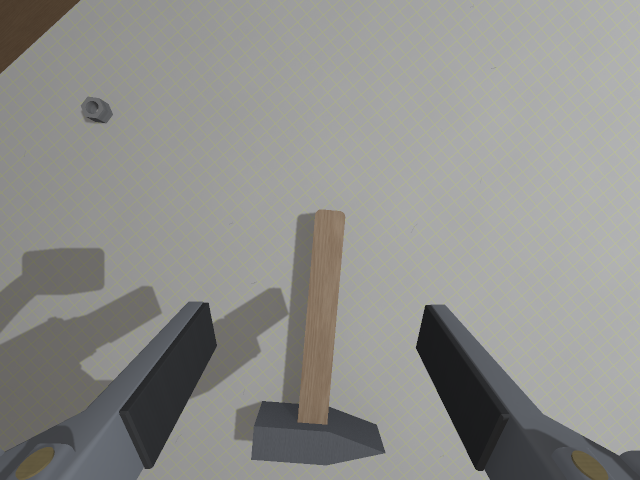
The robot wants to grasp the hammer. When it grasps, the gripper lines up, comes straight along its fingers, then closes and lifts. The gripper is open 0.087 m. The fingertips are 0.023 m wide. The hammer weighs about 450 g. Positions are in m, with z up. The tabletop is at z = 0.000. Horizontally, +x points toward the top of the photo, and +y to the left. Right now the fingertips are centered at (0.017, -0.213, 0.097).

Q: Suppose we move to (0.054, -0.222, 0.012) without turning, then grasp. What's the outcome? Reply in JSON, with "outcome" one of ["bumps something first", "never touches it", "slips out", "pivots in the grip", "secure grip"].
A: {"outcome": "pivots in the grip"}

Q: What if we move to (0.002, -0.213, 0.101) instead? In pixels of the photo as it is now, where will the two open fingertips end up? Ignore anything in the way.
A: (210, 364) and (423, 366)

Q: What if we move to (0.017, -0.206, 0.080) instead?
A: (214, 311) and (389, 313)

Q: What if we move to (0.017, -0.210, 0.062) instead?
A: (236, 300) and (386, 302)

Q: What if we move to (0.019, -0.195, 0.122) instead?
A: (118, 349) and (398, 352)

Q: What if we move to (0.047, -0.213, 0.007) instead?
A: (264, 244) and (370, 245)

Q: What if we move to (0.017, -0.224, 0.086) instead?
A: (248, 315) and (433, 317)

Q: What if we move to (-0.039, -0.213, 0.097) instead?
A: (214, 453) and (418, 455)

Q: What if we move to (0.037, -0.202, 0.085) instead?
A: (201, 271) and (384, 274)
